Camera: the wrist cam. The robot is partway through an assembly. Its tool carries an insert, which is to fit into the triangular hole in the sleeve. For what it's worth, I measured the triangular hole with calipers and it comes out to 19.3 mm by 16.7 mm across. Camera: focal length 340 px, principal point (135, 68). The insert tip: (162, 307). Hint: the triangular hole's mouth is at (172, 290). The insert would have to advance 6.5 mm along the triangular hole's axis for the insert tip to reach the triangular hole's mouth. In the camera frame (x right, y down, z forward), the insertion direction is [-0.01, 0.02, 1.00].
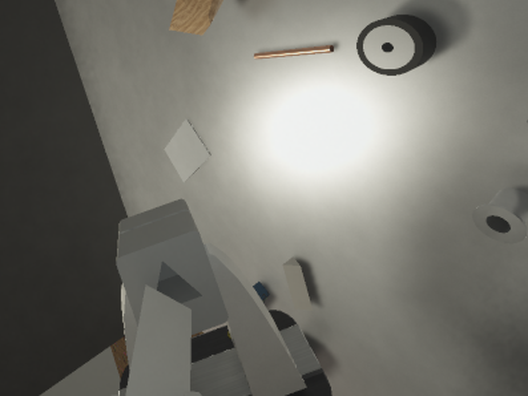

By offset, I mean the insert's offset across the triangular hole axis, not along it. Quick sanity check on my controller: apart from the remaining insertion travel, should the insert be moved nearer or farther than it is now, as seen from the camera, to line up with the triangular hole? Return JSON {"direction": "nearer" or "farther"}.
{"direction": "nearer"}

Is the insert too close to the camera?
No.

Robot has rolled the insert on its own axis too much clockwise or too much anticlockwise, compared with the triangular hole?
anticlockwise

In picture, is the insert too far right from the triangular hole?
No

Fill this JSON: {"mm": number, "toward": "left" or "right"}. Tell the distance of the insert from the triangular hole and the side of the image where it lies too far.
{"mm": 4, "toward": "left"}

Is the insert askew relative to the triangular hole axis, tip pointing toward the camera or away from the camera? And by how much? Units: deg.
toward, 11°

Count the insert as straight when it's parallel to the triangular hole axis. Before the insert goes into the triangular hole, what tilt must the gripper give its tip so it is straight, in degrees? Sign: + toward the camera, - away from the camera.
-11°

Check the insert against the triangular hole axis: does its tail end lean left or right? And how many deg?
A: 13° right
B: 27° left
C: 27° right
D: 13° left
D
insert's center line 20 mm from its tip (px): (154, 369)
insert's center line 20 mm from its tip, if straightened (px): (168, 356)
